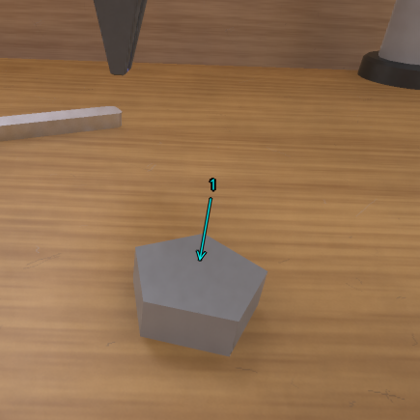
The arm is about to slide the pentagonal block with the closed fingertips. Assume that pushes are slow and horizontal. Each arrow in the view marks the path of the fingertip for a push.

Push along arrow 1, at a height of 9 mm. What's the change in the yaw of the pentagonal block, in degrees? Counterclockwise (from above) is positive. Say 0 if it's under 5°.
0
